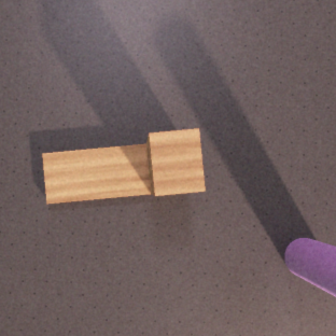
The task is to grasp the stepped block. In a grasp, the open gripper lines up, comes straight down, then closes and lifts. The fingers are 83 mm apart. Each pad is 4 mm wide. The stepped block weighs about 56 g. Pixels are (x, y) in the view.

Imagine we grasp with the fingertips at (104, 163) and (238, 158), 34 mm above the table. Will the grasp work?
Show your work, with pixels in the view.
Way in: clear.
The fingers overlap it by 40 mm from their tips.
Width at the pads: 26 mm
Once gripped, the pads press on it head-on.
Weight: about 56 g
Center of mass: (148, 167), 14 mm horizontally from the middle of where it's gripped
The pads can hold that.
Answer: Yes.
